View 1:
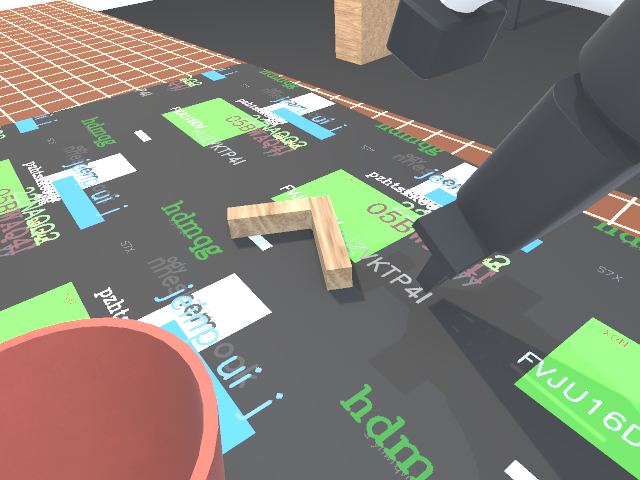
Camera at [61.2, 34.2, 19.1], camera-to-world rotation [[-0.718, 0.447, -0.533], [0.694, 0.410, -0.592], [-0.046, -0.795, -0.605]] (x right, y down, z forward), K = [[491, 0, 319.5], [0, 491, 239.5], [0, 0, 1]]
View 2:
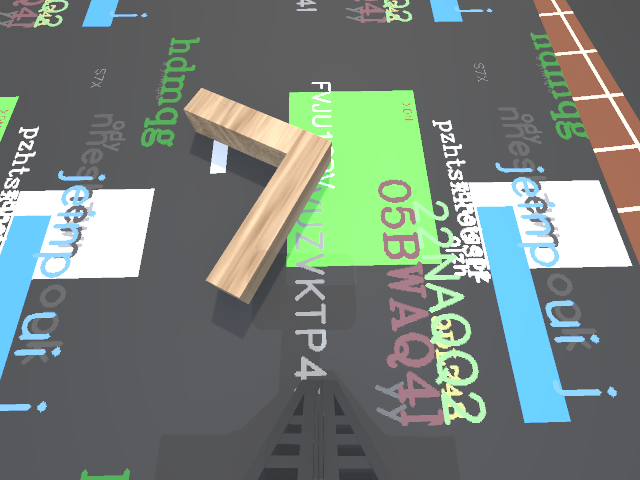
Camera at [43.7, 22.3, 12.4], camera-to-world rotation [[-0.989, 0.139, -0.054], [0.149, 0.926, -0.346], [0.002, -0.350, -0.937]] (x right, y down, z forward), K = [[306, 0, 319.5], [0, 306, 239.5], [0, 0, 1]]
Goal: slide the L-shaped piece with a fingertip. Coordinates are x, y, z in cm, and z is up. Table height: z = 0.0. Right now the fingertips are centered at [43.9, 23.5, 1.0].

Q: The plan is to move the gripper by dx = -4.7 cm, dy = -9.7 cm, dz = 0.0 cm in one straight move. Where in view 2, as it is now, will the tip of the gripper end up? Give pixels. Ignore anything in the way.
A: [390, 141]

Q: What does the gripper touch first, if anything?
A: Nothing
